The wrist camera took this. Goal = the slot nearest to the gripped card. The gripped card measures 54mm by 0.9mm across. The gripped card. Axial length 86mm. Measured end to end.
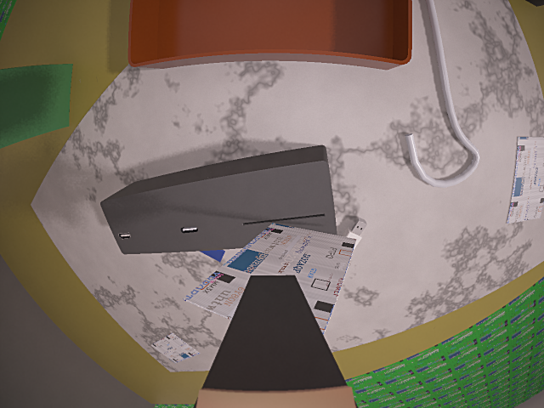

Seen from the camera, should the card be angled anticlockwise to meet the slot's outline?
Yes
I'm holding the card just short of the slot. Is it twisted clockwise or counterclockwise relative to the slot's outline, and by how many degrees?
Clockwise, 11.8 degrees.
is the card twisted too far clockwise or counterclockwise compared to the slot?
clockwise
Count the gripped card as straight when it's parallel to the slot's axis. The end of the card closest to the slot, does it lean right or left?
It leans right.
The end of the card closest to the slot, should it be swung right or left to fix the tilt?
It should be swung left.
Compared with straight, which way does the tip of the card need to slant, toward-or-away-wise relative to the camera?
Toward the camera
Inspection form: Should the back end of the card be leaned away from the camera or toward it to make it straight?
The back end should be leaned 3.7° away from the camera.
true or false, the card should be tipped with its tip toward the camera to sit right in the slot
true
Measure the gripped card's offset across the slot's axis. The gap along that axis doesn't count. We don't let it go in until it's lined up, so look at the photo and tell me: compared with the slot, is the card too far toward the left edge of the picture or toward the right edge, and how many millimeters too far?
Toward the right edge, 20 mm
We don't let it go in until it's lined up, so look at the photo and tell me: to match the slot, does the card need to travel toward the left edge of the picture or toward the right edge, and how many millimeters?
Toward the left edge, 20 mm
